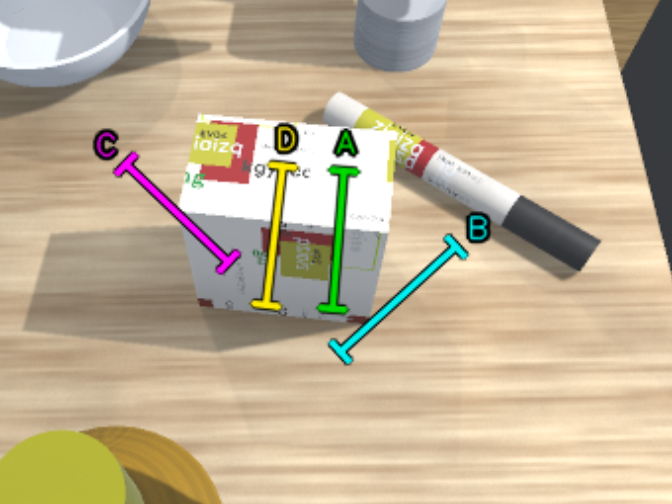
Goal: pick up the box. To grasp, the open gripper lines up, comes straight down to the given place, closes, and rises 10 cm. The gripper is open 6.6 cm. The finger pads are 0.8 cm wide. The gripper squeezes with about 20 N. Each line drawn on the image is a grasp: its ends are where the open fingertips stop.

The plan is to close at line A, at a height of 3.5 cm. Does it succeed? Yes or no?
Yes
